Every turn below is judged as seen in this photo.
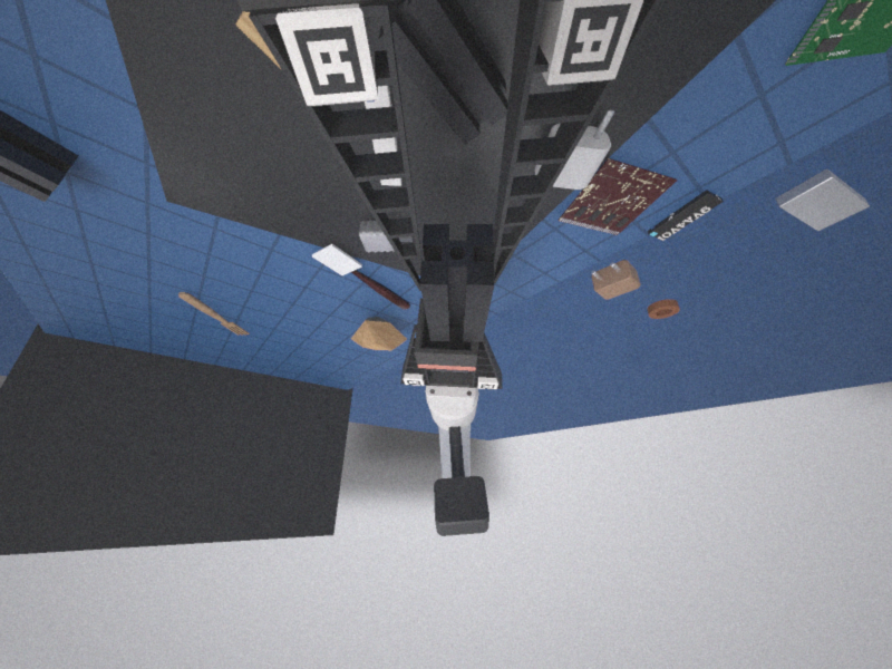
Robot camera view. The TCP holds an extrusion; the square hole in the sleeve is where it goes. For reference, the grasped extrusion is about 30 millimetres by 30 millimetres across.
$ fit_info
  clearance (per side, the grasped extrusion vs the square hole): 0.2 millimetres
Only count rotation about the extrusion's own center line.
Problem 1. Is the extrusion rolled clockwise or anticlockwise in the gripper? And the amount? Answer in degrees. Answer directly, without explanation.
clockwise, 8 degrees

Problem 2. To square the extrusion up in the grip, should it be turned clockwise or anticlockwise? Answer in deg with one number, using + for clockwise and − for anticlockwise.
-8
